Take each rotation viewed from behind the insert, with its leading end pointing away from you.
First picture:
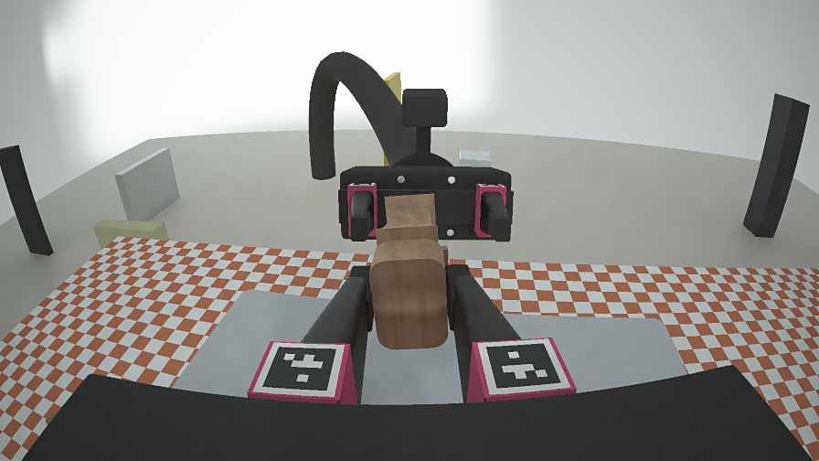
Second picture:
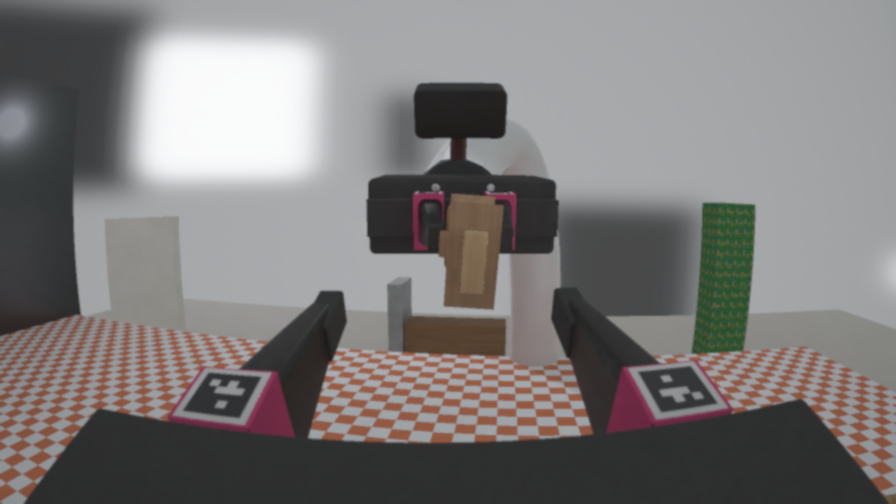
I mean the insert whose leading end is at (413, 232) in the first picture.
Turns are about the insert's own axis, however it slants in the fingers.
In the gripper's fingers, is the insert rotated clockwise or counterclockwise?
counterclockwise
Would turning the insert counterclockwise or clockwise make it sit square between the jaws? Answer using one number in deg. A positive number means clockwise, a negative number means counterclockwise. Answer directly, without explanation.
4
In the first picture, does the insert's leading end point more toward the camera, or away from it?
away
